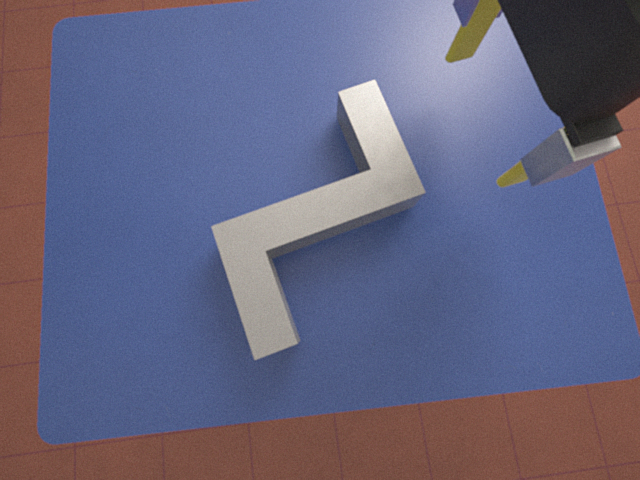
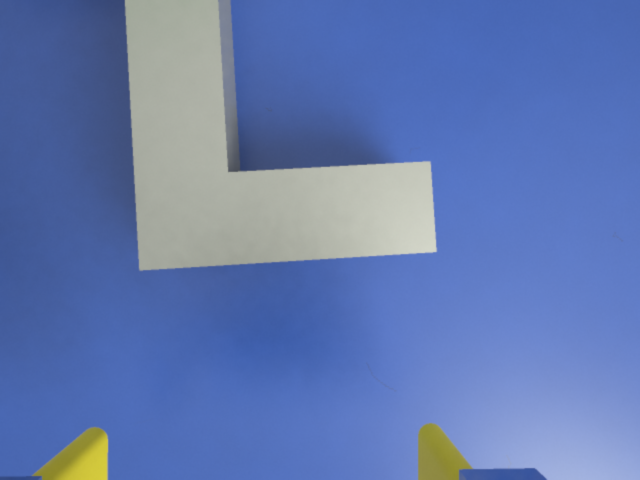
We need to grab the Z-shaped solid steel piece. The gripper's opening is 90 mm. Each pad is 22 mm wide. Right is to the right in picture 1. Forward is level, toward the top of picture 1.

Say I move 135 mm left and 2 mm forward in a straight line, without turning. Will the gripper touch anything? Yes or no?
No
